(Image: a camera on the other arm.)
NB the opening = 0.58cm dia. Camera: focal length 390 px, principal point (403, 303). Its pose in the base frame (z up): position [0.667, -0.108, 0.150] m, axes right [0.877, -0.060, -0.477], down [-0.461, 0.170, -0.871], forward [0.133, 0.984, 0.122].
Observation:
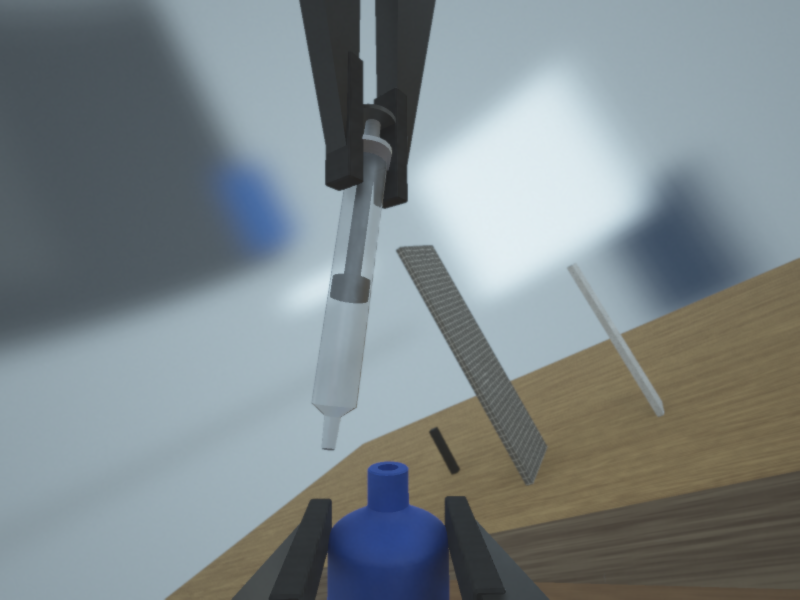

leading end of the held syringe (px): (328, 449)
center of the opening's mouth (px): (388, 467)
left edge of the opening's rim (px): (377, 467)
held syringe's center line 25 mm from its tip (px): (340, 357)
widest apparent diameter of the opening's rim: 21 px
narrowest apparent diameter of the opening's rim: 7 px
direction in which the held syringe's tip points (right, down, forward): [-0.10, 0.97, -0.23]
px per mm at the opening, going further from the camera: 1.2
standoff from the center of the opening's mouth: 5.7 mm
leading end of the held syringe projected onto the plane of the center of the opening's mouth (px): (327, 470)
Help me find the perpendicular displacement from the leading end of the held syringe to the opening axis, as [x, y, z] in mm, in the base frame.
[14.6, 1.5, -7.5]
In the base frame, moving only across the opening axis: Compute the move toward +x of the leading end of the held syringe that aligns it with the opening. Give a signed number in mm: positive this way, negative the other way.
+14.6
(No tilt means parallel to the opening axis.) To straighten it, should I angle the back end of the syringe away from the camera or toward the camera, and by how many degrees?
Toward the camera, 7 degrees
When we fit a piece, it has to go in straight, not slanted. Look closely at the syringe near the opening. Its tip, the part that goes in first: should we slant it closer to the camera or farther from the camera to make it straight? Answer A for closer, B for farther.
B
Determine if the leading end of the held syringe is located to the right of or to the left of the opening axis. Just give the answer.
left
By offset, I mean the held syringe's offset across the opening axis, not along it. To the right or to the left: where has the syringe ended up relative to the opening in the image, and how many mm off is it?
To the left, 16.5 mm
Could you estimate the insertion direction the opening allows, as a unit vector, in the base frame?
[-0.46, 0.07, -0.88]
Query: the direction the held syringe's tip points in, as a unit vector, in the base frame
[-0.57, -0.05, -0.82]
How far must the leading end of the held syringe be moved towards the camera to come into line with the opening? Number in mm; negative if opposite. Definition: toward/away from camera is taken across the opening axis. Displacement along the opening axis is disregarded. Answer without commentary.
-0.6
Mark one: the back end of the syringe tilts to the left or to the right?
right
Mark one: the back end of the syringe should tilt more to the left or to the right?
left
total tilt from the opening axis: 10°
